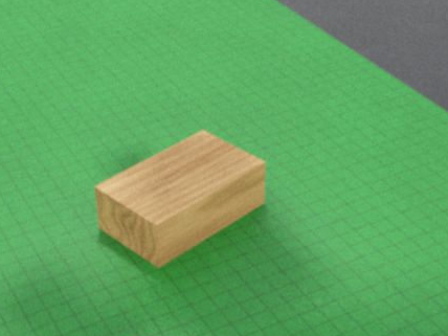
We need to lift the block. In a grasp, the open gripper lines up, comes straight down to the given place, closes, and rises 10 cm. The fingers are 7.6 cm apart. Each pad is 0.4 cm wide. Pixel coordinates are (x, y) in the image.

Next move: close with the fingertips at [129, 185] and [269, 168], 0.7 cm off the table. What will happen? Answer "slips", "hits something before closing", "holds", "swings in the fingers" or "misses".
slips
